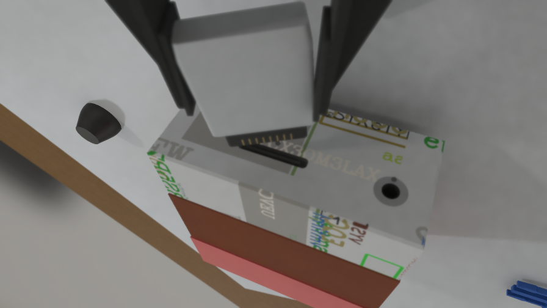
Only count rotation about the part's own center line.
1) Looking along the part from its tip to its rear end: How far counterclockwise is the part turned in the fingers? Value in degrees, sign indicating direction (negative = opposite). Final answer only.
-8

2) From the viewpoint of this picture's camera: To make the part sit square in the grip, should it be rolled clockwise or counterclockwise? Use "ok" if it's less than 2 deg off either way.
clockwise

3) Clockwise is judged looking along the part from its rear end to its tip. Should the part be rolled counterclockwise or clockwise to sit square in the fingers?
clockwise
